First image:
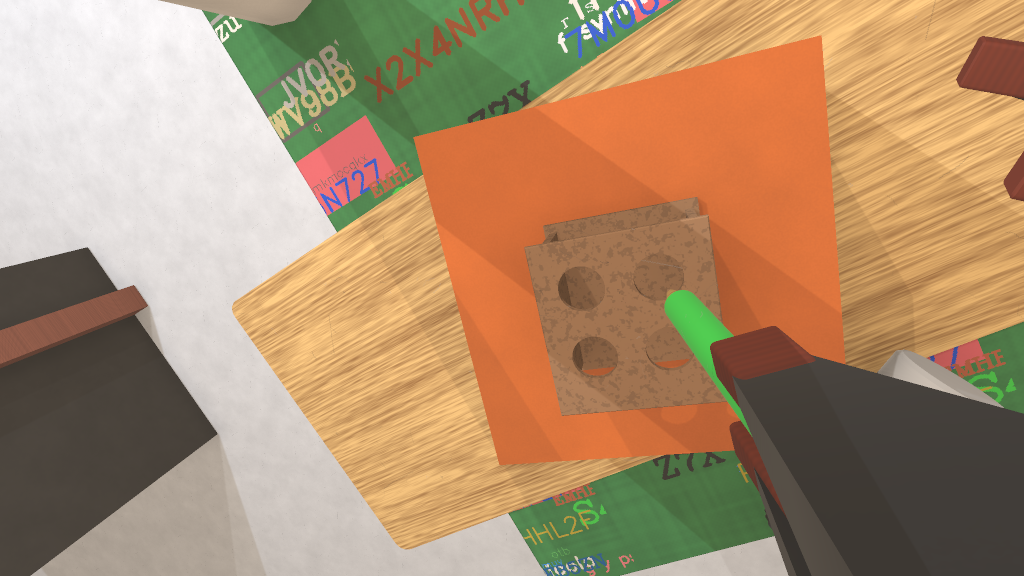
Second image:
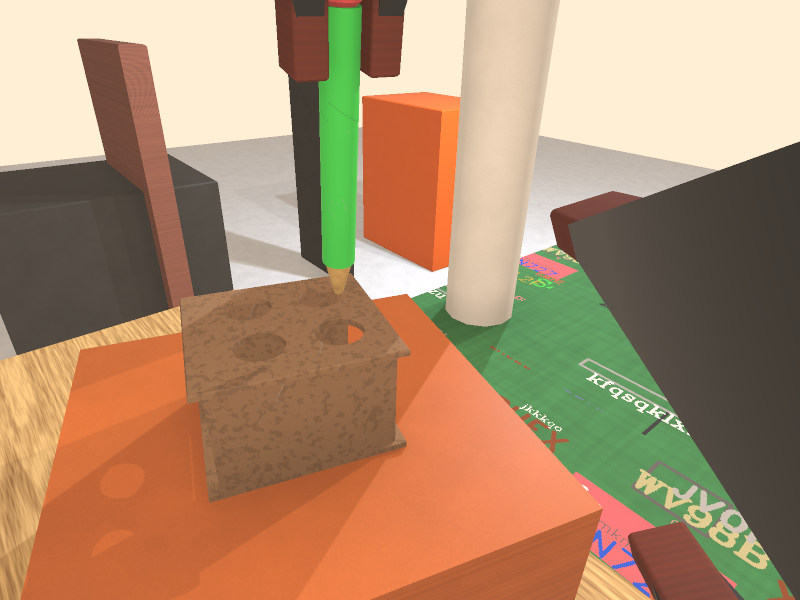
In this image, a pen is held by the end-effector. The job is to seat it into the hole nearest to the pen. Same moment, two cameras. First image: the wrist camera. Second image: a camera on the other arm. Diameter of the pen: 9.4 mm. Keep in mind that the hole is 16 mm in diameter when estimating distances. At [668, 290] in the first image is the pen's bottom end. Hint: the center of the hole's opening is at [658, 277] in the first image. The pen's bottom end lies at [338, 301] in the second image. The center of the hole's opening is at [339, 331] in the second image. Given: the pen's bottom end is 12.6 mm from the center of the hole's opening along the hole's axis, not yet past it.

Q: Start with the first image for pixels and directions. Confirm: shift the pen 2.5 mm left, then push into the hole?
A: Not yet. Tilt the pen's tail end 10.8° left, pivoting on its leading end. Then make that move, and push it straight in.
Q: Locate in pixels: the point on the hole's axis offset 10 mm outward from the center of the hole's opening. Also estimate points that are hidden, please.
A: [659, 286]
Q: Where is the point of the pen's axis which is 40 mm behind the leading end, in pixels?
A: [708, 339]
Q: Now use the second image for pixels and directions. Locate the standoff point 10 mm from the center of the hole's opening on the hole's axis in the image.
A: [338, 304]
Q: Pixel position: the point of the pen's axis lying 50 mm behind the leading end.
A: [339, 144]
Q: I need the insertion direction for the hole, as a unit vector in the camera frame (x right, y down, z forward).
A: [-0.02, 0.88, 0.47]
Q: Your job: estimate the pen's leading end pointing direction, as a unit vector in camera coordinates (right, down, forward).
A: [-0.08, 0.78, 0.62]
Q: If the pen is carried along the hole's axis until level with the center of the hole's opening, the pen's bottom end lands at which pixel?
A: [339, 335]
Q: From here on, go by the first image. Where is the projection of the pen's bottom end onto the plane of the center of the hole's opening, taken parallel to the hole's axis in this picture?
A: [666, 278]
